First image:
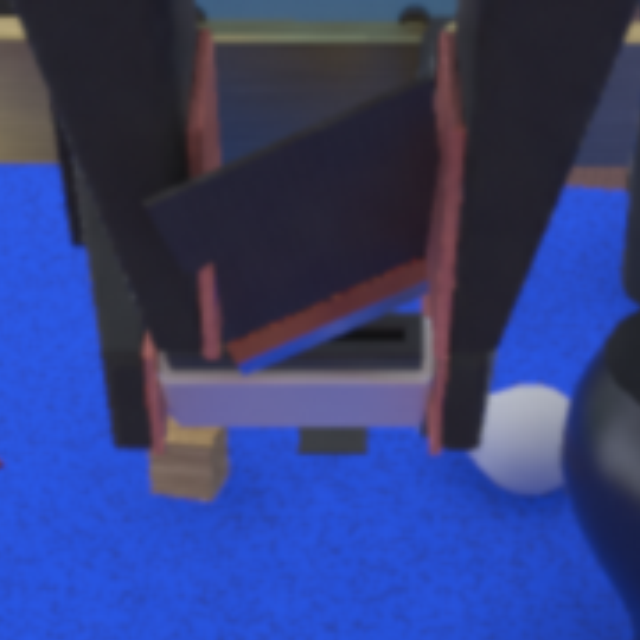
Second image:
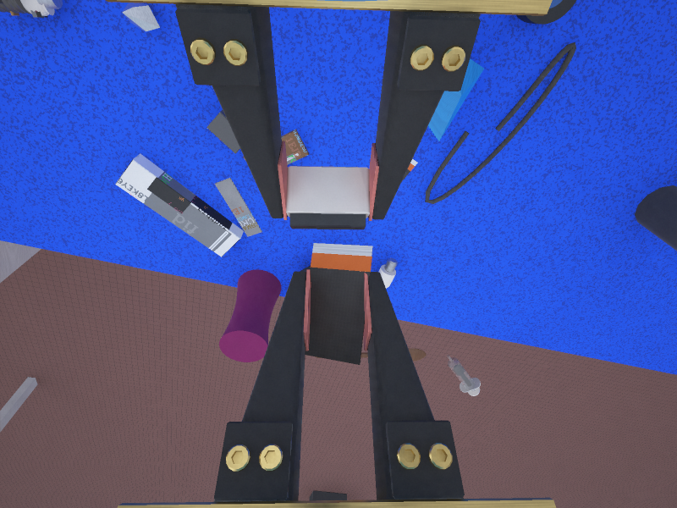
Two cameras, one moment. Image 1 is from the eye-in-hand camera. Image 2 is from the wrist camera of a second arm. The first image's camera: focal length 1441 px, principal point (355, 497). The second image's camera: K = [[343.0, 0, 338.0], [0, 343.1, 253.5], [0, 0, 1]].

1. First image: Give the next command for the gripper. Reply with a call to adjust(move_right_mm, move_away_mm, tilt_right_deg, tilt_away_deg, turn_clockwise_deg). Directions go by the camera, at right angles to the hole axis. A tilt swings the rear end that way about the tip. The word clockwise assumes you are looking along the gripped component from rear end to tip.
adjust(-5.9, 1.4, 7, 0, 23)

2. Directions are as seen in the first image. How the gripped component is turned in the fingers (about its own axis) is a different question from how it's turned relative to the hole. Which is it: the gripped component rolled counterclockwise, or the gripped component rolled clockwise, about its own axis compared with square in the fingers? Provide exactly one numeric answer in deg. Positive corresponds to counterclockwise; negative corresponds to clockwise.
23
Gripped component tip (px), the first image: (347, 325)
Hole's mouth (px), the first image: (294, 333)
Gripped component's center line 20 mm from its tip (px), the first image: (324, 255)
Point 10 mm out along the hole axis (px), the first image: (292, 302)
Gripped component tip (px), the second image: (342, 244)
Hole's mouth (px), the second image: (327, 227)
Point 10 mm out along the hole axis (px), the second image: (327, 252)
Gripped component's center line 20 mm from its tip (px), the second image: (336, 295)
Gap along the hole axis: 6.4 mm
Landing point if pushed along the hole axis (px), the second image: (342, 228)
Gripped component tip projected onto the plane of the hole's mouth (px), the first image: (346, 344)

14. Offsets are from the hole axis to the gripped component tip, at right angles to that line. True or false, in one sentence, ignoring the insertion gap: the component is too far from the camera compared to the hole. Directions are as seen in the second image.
True, it is too far from the camera.

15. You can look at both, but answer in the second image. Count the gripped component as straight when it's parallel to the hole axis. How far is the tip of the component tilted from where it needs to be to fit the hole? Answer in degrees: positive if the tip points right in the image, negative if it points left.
+7°
